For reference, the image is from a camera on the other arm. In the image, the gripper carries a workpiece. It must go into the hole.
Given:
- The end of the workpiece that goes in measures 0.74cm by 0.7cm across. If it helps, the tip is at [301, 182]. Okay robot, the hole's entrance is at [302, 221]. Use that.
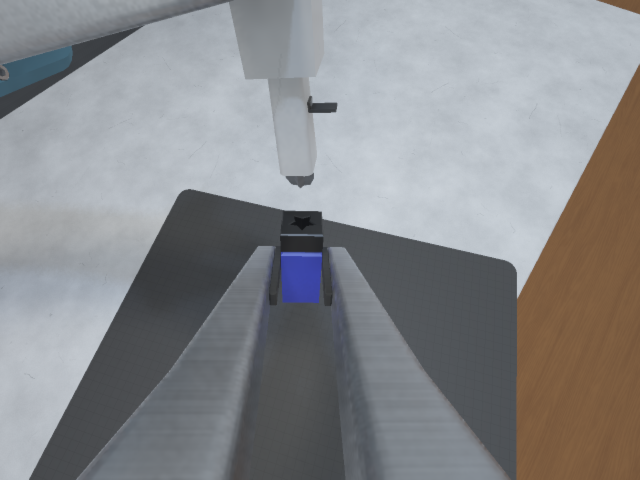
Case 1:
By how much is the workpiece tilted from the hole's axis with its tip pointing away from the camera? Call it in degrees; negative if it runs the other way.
6

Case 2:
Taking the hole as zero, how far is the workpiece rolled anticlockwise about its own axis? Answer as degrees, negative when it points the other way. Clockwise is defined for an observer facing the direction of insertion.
-9

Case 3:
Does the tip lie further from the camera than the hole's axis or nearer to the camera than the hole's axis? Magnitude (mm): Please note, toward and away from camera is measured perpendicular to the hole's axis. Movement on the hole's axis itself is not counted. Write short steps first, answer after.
Tip at [301, 182], hole at [302, 221]
Gap along the axis ≈ 17.2 mm
Pushed straight in, it lands at [300, 234]
Its miss has a component of 12.8 px nearer to the camera
Scale that way ≈ 1.92 px/mm
Offset = 12.8 / 1.92 = 6.7 mm
Final answer: nearer, 6.7 mm

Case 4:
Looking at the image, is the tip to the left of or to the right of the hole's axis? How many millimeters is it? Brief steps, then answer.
Tip at [301, 182], hole at [302, 221]
Gap along the axis ≈ 17.2 mm
Pushed straight in, it lands at [300, 234]
Its miss has a component of 1.2 px to the left
Scale that way ≈ 3.26 px/mm
Offset = 1.2 / 3.26 = 0.4 mm
Final answer: left, 0.4 mm

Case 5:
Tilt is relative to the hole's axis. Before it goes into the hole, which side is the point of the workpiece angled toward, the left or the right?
It's angled toward the right.

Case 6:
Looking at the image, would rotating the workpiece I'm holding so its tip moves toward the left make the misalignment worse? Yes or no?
No

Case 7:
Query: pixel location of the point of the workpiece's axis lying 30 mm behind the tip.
[286, 54]

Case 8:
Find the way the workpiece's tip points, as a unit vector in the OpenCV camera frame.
[0.07, 0.71, 0.70]
